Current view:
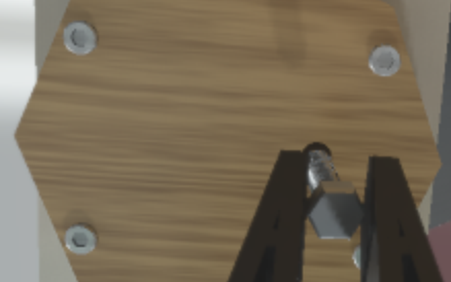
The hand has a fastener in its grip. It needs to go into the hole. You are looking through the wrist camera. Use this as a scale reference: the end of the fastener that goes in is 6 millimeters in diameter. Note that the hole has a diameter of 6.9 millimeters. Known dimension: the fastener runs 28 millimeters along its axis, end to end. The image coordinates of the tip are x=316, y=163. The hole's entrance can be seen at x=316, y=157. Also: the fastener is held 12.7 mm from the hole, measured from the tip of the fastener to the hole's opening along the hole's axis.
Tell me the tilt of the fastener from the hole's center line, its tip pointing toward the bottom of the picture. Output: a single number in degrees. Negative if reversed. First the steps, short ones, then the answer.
Tip at x=316, y=163
20 mm back along its center line: x=330, y=198
If it were straight, that would be at x=316, y=185
The difference has a component of 13.7 px toward the bottom of the picture
At about 5.45 px/mm, that's 13.7 / 5.45 = 2.5 mm
Its back end leans asin(2.5 / 20) = 7° that way, so its tip points toward the top of the picture
=> -7
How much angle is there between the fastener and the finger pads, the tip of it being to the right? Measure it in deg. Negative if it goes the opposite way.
-8
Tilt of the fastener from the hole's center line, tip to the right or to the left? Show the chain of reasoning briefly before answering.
Tip at x=316, y=163
20 mm back along its center line: x=330, y=198
If it were straight, that would be at x=316, y=185
The difference has a component of 13.9 px to the right
At about 5.61 px/mm, that's 13.9 / 5.61 = 2.5 mm
Its back end leans asin(2.5 / 20) = 7° that way, so its tip points to the left
=> Left
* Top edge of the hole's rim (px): x=316, y=142
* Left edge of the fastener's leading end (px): x=302, y=164
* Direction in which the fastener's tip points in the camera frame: [-0.16, -0.37, 0.92]
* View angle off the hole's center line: 11 deg
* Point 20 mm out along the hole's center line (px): x=316, y=177
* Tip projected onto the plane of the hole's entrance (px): x=316, y=151
